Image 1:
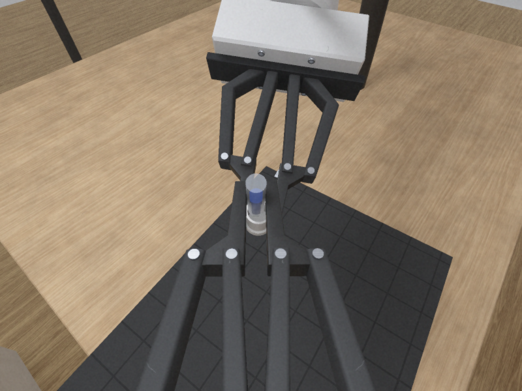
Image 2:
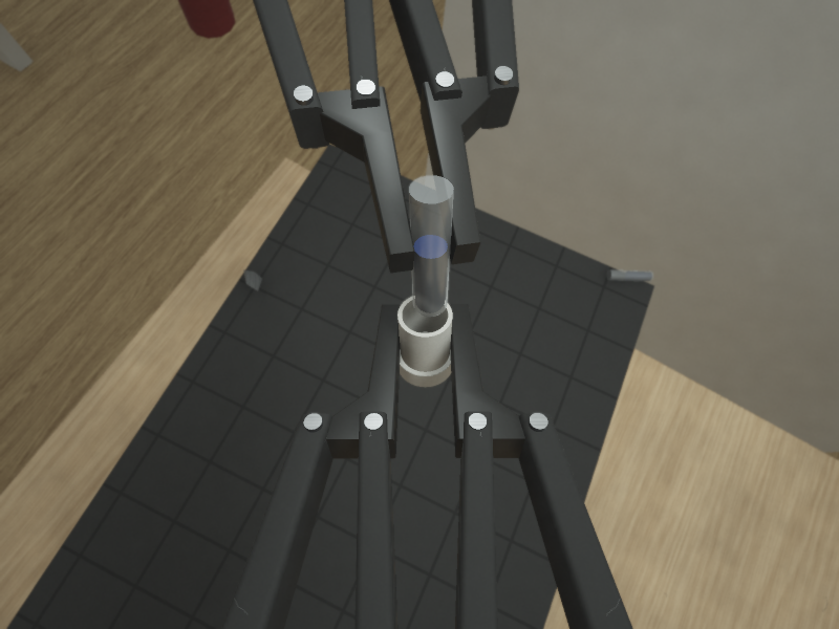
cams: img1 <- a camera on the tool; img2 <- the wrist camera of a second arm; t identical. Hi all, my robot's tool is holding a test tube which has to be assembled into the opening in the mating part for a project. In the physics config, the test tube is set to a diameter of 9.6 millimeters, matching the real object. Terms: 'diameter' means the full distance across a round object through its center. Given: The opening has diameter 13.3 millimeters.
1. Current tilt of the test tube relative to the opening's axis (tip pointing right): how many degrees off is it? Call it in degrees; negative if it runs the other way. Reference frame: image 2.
0
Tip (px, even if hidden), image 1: (256, 208)
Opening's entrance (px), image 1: (258, 211)
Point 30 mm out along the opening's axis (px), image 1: (258, 193)
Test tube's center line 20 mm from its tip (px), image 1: (256, 197)
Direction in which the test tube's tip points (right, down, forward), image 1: [-0.02, 0.33, 0.94]
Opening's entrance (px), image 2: (425, 314)
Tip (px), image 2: (430, 304)
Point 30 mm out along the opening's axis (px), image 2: (424, 236)
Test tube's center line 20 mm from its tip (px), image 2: (430, 253)
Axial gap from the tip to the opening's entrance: 4 mm
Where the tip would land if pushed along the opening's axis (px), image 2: (429, 314)
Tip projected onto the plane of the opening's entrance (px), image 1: (256, 211)
